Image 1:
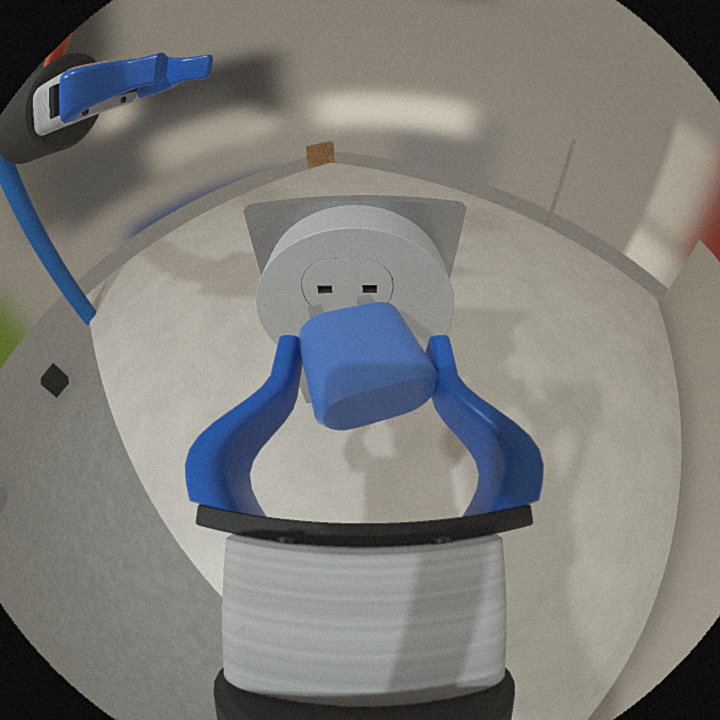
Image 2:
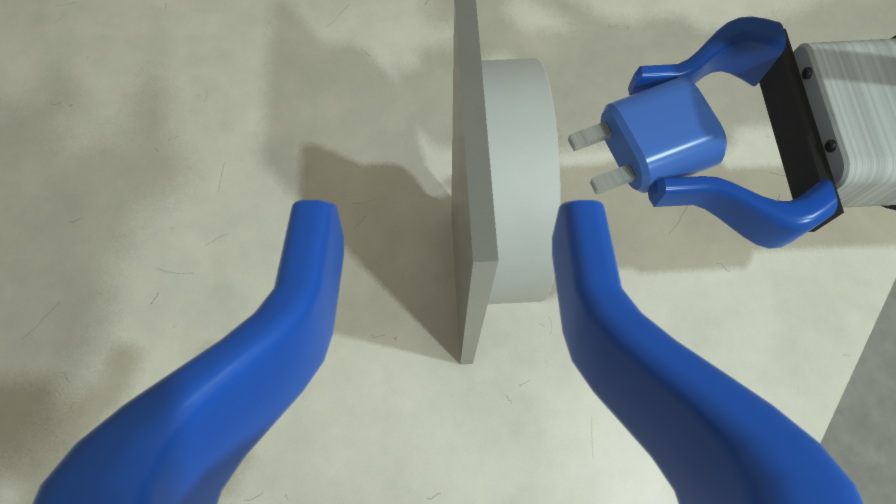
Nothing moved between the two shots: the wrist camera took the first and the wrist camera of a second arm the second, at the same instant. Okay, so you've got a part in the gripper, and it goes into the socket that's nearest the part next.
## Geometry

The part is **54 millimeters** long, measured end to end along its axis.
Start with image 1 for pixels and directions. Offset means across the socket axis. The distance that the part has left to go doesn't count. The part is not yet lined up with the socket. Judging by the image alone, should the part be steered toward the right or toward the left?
Toward the right

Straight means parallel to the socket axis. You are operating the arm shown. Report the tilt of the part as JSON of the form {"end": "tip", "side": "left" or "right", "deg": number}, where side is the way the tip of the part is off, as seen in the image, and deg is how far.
{"end": "tip", "side": "left", "deg": 17}

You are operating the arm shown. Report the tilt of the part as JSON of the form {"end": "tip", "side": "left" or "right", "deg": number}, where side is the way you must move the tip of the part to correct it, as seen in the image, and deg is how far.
{"end": "tip", "side": "right", "deg": 17}

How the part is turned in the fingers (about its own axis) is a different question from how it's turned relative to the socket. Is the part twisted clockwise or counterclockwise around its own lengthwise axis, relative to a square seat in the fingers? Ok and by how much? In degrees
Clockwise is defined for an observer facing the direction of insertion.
1° counterclockwise

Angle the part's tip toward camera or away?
toward

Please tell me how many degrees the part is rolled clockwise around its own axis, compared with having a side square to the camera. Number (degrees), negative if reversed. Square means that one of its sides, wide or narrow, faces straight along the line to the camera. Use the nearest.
13

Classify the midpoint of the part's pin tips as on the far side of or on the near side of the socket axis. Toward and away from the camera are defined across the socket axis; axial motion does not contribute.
near side
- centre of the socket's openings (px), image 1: (347, 289)
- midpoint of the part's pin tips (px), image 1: (339, 303)
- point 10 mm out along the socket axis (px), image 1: (346, 302)
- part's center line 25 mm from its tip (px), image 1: (355, 341)
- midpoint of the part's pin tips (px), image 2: (581, 164)
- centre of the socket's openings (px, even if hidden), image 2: (542, 166)
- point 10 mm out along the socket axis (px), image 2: (565, 165)
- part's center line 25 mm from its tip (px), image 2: (637, 144)
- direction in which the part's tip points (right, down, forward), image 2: [-0.93, 0.35, -0.04]
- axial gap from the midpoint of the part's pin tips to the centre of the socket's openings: 15.5 mm
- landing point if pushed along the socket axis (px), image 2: (544, 166)
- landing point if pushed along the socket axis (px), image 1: (341, 281)

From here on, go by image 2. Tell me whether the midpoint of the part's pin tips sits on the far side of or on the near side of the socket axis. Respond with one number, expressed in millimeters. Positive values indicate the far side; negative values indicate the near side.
-5.2
